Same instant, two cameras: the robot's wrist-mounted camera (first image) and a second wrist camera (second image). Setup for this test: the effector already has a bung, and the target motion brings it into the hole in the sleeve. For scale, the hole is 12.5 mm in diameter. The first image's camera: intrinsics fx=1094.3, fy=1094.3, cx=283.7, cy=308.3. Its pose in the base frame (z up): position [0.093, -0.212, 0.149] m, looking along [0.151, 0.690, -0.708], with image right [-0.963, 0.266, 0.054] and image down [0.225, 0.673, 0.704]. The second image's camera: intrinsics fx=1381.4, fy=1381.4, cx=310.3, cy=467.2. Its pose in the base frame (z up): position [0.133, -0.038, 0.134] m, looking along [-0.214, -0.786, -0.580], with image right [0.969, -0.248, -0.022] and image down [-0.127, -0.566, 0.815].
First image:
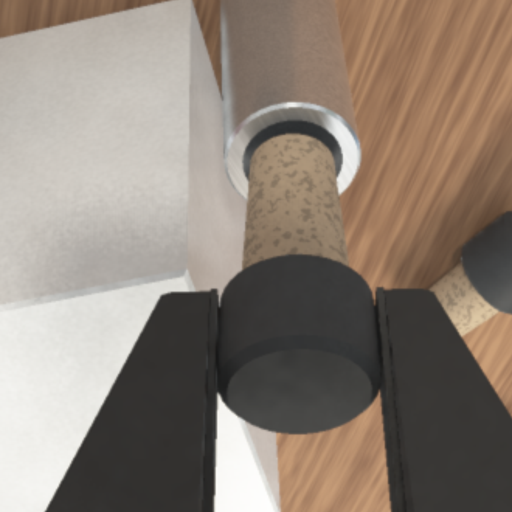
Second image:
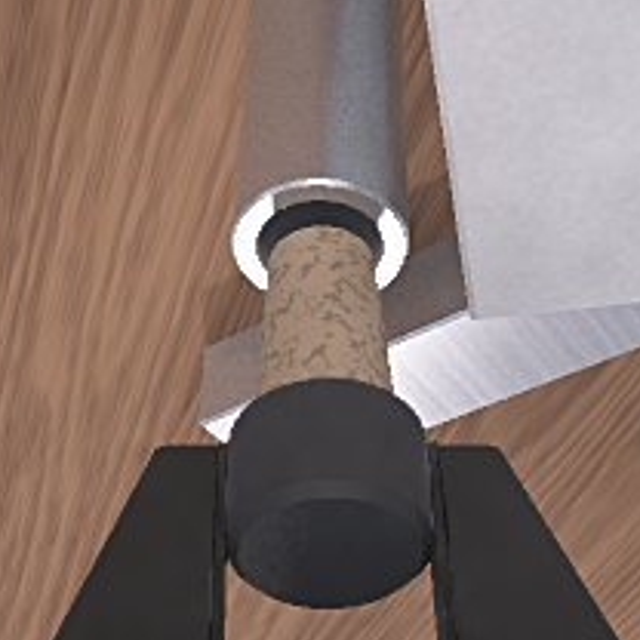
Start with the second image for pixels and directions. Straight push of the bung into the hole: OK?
Not yet. Tilt the bung's back end 2° left and 5° farther from the camera, pivoting on its tip. Shift the bung 0.8 mm closer to the camera. Then guide it straight in.
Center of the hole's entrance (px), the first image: (292, 162)
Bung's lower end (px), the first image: (292, 166)
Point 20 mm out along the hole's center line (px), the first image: (303, 271)
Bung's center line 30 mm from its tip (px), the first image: (298, 360)
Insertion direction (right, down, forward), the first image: [-0.05, -0.70, 0.71]
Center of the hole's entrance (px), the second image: (319, 248)
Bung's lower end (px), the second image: (321, 268)
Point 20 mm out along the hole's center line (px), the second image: (315, 413)
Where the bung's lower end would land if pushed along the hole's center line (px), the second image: (321, 254)
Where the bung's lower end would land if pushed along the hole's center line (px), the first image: (291, 157)
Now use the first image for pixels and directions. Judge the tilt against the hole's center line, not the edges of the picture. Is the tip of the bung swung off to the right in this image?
Yes.
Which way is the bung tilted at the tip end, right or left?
Right
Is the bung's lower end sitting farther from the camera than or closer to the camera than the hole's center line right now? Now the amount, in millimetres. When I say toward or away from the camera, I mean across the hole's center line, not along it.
Closer, 0.8 mm
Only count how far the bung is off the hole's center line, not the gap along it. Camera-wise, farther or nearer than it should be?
Nearer
